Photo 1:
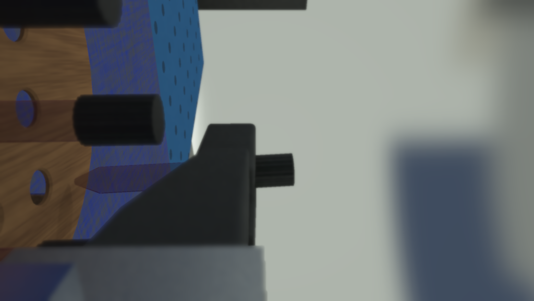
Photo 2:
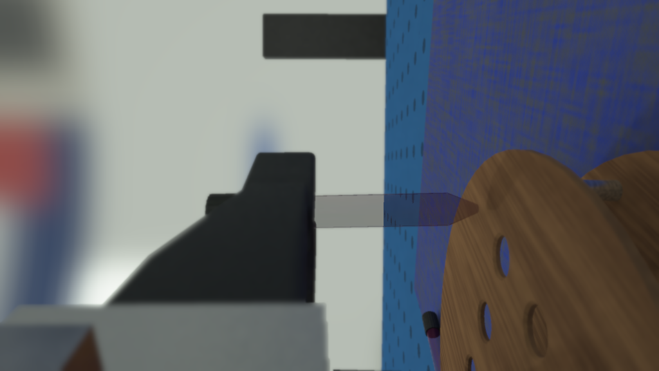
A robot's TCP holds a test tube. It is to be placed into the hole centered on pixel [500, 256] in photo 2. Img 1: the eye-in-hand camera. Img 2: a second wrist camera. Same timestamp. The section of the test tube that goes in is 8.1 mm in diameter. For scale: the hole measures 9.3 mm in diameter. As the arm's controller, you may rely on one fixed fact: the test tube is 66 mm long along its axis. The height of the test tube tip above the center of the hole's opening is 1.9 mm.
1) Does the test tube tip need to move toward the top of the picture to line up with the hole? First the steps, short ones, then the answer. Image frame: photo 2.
Tip at [477, 208], hole at [500, 256]
Gap along the axis ≈ 1.9 mm
Pushed straight in, it lands at [485, 208]
Its miss has a component of 47.4 px toward the top of the picture
Scale that way ≈ 4.31 px/mm
Offset = 47.4 / 4.31 = 11.0 mm
Final answer: no
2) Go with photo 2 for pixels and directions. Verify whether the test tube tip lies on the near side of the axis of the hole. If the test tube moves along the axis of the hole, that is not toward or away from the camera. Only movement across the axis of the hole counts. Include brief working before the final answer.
Photo 2: tip at [477, 208], hole at [500, 256]
Photo 1: tip at [75, 181], hole at [41, 187]
Let g be the gap along the axis, d the offset away from photo 2's camera, and s the offset downward in photo 2
s ≈ -11.0 mm
In photo 2 it looks 4.8 mm out along the axis: 0.94 g + 0.33 d + 0.02 s = 4.8
In photo 1 it looks -1.6 mm across the axis (down is positive): -0.83 d - 0.56 s = -1.6
Solving: g = 2.1 mm, d = 9.3 mm
Final answer: no
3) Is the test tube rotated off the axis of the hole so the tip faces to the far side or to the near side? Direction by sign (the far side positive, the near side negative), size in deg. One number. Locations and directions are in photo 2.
-1
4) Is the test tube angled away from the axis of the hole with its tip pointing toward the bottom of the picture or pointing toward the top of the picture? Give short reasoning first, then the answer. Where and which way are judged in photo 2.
Tip at [477, 208]
30 mm back along its center line: [355, 211]
If it were straight, that would be at [355, 207]
The difference has a component of 3.6 px toward the bottom of the picture
At about 4.05 px/mm, that's 3.6 / 4.05 = 0.9 mm
Its tail end leans asin(0.9 / 30) = 2° that way, so its tip points toward the top of the picture
Final answer: up
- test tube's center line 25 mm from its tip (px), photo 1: [159, 176]
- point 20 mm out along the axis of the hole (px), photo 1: [119, 185]
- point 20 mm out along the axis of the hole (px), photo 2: [409, 255]
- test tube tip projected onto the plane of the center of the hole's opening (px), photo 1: [69, 181]
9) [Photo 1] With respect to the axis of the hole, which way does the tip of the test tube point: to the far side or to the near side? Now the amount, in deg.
1° to the far side
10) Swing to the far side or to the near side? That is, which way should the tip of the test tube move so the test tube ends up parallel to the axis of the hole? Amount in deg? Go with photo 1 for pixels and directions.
1° to the near side
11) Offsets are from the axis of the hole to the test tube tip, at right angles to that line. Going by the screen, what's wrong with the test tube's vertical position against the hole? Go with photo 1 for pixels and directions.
It's high
